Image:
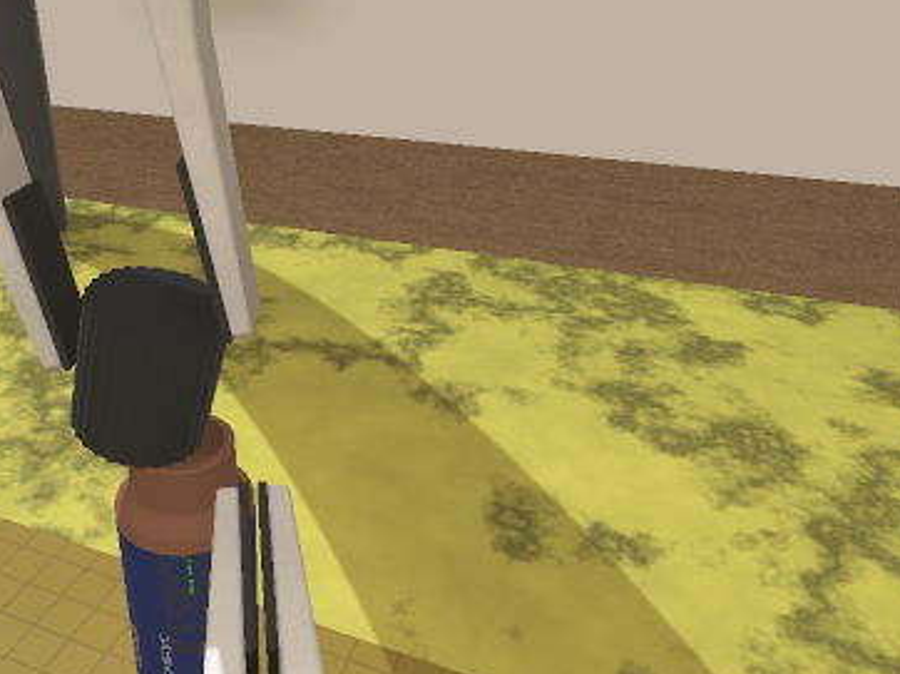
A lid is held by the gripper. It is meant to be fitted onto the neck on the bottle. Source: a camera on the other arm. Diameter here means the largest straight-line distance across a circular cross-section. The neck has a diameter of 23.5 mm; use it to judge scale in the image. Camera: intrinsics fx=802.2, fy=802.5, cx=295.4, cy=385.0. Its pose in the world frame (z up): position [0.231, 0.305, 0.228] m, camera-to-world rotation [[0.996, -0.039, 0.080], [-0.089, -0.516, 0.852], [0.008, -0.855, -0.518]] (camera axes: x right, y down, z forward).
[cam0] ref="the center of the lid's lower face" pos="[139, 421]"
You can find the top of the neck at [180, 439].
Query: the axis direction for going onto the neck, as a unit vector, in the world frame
[0.00, 0.00, -1.00]
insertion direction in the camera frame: [-0.01, 0.86, 0.52]
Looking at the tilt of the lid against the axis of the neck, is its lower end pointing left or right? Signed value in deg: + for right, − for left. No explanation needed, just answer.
-12
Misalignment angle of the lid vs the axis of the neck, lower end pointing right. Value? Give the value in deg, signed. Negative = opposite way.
-12
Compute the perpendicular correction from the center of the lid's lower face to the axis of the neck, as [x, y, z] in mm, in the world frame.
[8.5, -1.7, 0.0]
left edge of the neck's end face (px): [127, 444]
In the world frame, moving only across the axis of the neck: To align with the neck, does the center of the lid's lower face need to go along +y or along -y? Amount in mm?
-y, 2 mm
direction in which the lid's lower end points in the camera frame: [-0.24, 0.77, 0.59]
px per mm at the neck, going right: 4.7
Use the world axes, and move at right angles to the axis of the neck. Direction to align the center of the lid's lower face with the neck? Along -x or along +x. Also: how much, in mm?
+x, 9 mm
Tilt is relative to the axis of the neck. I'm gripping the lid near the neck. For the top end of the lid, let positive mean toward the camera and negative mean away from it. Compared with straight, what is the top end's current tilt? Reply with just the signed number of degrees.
9
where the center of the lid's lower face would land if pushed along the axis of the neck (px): [141, 436]
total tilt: 15°
